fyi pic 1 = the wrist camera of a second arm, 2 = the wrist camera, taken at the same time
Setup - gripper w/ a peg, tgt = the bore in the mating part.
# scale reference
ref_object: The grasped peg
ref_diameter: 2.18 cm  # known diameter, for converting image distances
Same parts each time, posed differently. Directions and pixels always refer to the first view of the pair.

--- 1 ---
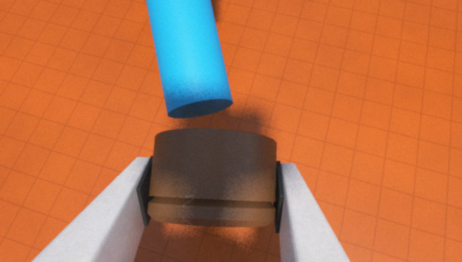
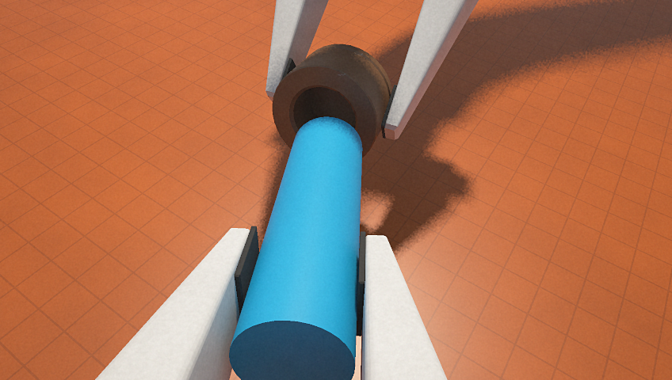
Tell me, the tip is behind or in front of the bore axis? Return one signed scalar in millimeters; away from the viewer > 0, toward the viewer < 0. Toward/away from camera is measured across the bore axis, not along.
4.0
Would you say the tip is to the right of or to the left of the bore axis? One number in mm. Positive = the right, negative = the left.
-5.6
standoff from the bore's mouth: 10.8 mm

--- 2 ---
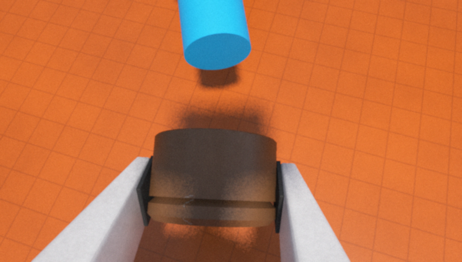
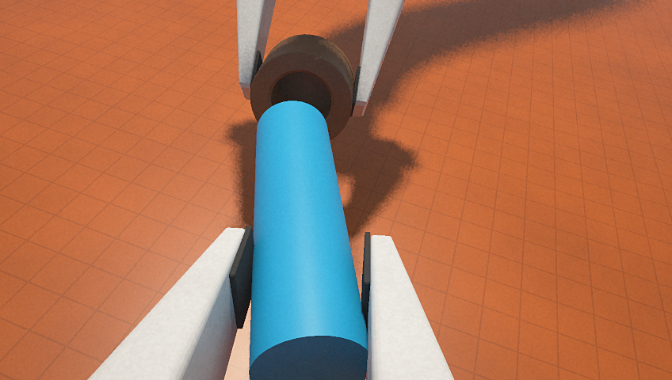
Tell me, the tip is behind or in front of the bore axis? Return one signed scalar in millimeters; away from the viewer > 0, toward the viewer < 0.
-2.0
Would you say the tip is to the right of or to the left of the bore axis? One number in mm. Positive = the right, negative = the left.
-1.1
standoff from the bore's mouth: 28.2 mm

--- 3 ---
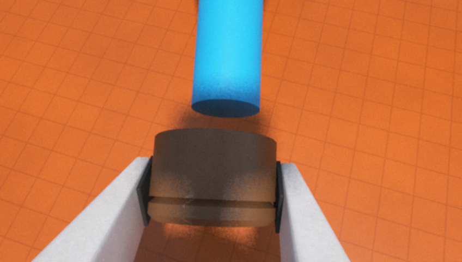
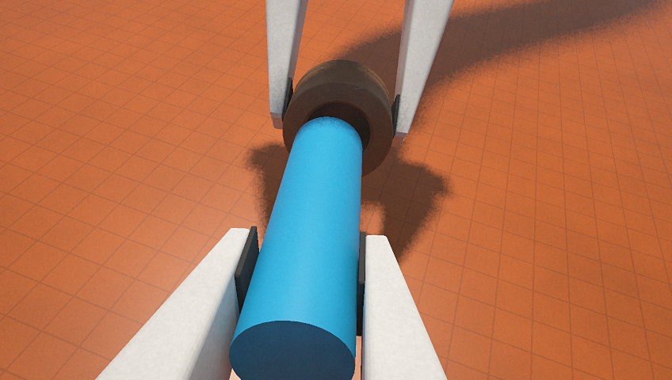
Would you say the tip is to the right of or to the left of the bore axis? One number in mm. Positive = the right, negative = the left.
2.4
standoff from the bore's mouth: 10.2 mm

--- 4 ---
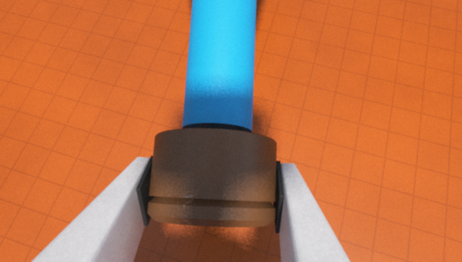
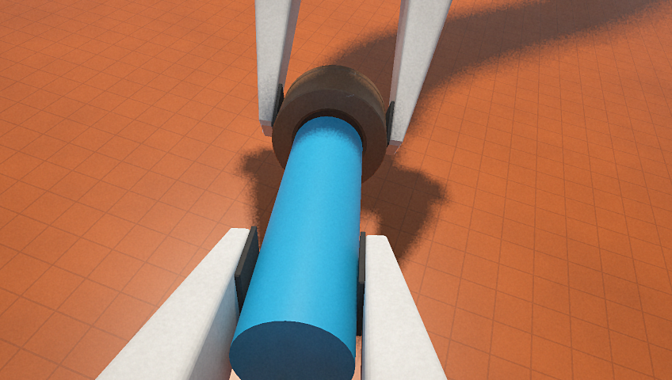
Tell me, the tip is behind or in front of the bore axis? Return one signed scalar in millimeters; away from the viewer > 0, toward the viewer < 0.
0.0
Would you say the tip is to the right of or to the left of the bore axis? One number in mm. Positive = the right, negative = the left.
0.1
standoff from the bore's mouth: 3.1 mm

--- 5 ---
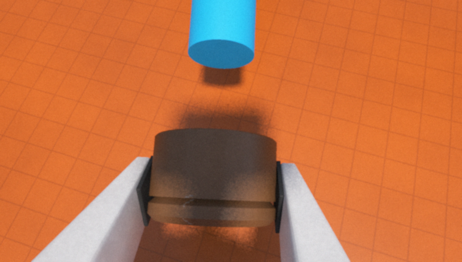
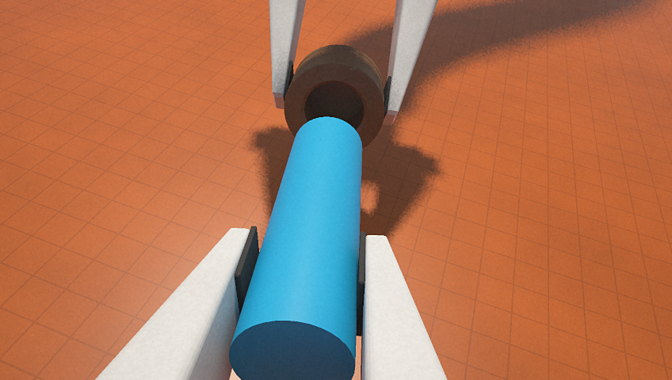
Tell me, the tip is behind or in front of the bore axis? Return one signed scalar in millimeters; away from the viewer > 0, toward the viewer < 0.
0.0
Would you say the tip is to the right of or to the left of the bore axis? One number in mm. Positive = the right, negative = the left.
0.0
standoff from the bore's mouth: 28.5 mm

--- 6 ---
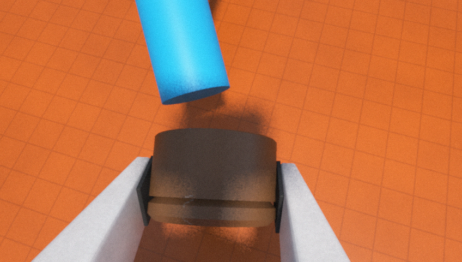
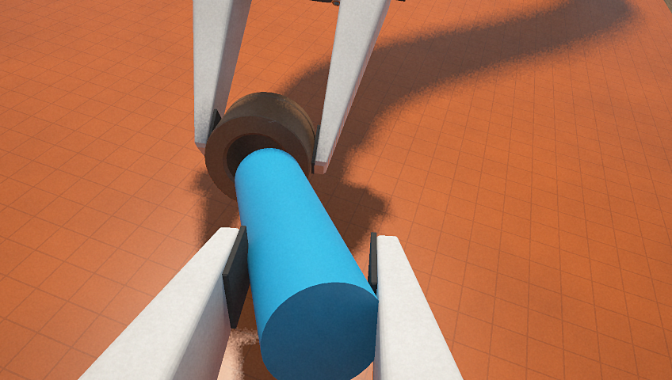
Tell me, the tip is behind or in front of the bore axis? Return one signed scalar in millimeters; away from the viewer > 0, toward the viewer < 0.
-1.7
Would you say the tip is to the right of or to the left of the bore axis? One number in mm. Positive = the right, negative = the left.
-7.0
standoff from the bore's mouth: 13.5 mm
